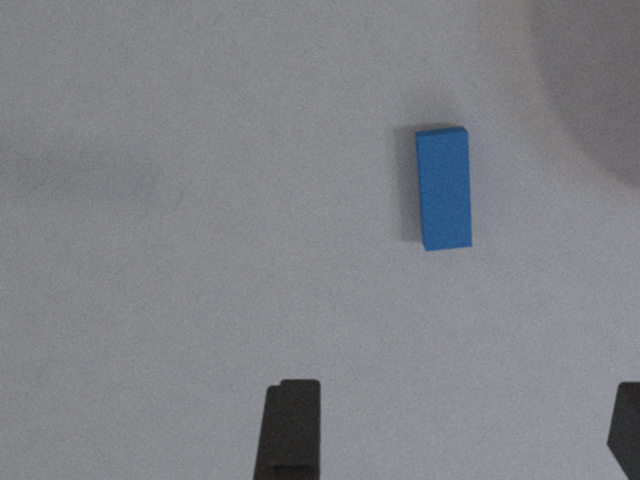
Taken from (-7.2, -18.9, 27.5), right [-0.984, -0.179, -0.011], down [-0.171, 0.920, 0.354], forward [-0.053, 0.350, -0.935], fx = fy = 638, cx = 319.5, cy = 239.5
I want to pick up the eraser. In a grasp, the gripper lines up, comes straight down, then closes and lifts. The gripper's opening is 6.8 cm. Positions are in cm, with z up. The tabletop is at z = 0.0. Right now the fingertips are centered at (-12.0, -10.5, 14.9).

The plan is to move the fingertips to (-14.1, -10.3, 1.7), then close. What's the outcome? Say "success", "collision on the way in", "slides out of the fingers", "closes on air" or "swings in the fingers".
closes on air

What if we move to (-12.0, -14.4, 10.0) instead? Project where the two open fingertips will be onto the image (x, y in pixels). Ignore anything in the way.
(346, 195) and (585, 196)

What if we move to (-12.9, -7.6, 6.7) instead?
(333, 346) and (515, 348)
